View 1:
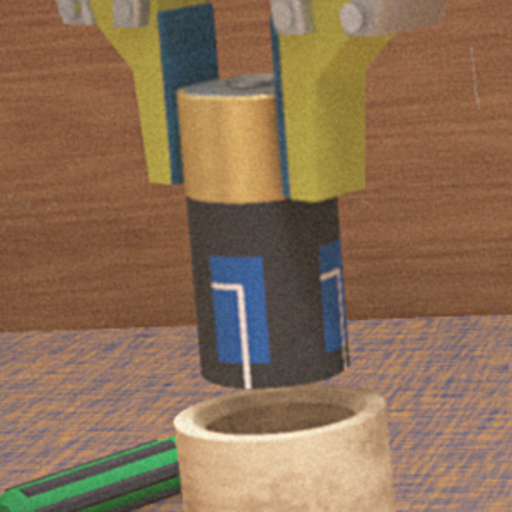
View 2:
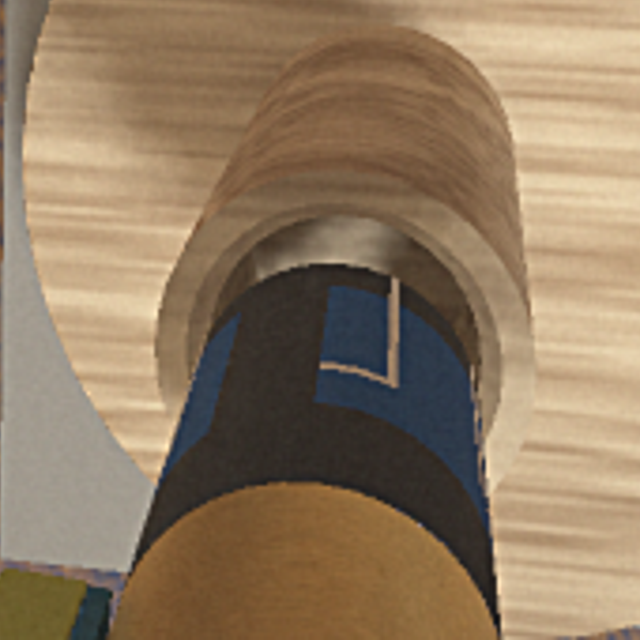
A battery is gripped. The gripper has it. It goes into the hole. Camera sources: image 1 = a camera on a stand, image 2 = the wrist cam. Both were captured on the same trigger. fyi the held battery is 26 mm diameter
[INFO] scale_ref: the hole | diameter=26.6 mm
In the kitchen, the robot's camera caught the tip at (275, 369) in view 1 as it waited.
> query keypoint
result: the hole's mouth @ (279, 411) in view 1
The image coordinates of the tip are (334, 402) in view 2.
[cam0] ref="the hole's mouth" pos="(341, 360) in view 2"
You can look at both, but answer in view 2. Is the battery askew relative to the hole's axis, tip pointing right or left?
left

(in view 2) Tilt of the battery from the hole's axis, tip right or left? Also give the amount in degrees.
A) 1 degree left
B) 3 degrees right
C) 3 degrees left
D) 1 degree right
C
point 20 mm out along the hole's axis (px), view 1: (267, 299)
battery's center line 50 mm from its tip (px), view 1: (252, 84)
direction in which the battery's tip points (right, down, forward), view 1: [0.09, 0.98, 0.17]
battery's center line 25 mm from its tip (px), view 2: (313, 598)
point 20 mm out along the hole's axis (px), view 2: (317, 487)
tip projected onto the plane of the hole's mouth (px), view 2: (342, 360)
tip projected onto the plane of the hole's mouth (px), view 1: (279, 411)
